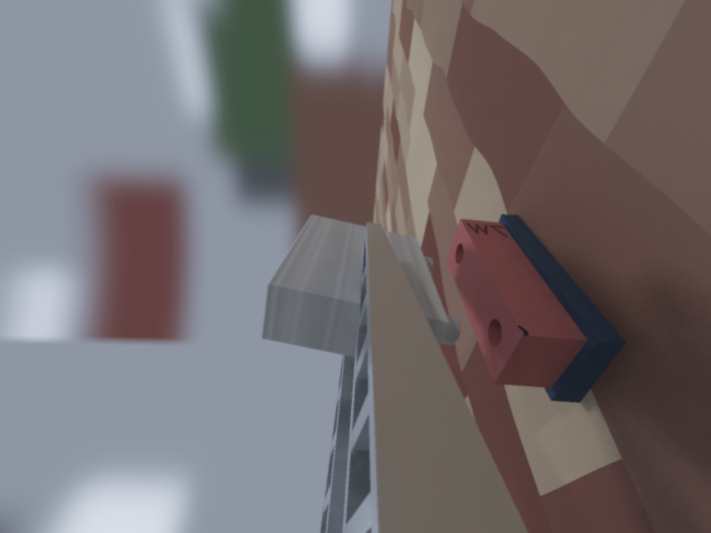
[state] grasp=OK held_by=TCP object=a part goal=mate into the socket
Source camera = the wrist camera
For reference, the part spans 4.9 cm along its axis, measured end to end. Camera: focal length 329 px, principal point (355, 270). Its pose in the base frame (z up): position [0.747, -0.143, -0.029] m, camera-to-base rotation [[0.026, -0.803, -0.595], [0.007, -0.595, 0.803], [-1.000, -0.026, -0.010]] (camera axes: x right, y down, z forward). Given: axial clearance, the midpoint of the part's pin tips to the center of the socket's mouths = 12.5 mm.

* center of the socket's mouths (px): (474, 287)
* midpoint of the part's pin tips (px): (441, 294)
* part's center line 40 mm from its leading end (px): (320, 268)
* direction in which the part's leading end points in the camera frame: [0.98, 0.21, 0.05]
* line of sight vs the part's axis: 72 deg
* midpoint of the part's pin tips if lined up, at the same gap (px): (438, 284)
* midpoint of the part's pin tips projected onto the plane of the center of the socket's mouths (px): (478, 297)
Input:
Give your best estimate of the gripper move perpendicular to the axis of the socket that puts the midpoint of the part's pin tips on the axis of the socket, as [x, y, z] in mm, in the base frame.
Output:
[0.1, 4.9, 0.0]
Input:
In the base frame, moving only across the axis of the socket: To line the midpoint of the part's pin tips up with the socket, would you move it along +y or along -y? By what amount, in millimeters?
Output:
+y, 4.9 mm
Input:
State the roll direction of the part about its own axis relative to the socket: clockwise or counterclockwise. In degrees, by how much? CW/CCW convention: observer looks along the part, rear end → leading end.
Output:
counterclockwise, 12 deg
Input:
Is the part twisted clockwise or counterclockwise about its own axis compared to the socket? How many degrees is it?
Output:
counterclockwise, 12 deg
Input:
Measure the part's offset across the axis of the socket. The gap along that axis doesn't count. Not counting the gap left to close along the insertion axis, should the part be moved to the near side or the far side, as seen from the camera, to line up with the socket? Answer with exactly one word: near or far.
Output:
far
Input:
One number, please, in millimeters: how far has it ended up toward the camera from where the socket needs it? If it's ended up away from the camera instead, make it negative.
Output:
+3.7 mm
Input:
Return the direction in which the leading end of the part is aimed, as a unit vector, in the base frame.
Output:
[-0.17, -0.08, -0.98]
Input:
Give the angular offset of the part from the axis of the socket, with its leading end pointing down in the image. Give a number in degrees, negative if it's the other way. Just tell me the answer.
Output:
+7
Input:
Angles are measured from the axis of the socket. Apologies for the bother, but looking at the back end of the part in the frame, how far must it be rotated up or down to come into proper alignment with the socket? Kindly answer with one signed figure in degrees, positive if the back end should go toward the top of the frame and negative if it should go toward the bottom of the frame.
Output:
-7°
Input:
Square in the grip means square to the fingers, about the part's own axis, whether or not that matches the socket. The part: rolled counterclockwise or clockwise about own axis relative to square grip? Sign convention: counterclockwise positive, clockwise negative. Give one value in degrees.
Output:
+18
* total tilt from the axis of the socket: 7 deg
